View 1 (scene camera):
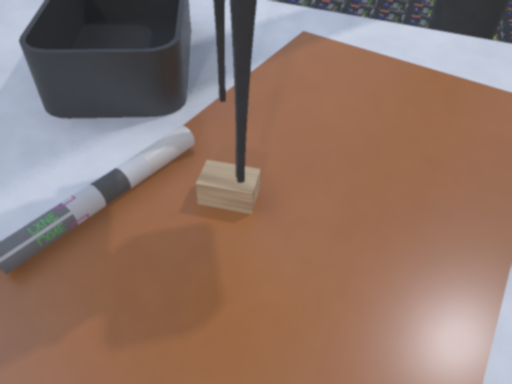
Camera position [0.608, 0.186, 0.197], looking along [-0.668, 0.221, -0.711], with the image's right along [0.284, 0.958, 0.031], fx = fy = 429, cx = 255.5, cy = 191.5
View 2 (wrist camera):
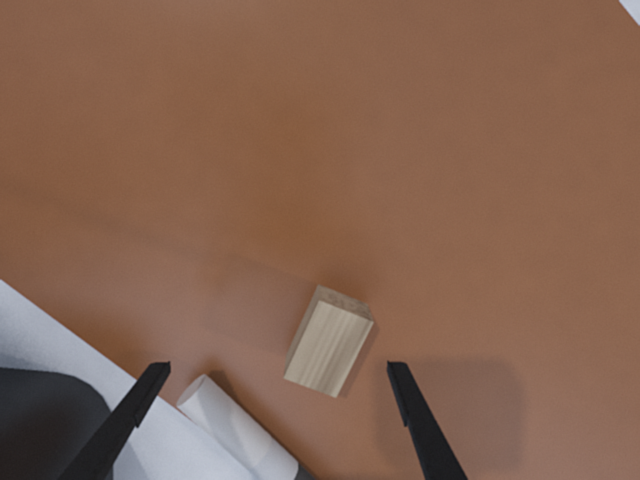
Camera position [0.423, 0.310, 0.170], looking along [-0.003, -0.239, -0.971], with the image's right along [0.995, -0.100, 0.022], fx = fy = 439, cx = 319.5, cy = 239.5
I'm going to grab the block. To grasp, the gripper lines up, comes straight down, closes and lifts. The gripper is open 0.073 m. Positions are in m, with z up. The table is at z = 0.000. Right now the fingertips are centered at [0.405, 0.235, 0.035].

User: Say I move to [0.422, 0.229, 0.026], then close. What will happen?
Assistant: The fingers miss it, and close on air.

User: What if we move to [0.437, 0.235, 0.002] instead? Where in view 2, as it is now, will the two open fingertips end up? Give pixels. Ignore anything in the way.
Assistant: [273, 316] and [450, 316]

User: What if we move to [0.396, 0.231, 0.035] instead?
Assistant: [147, 378] and [362, 377]
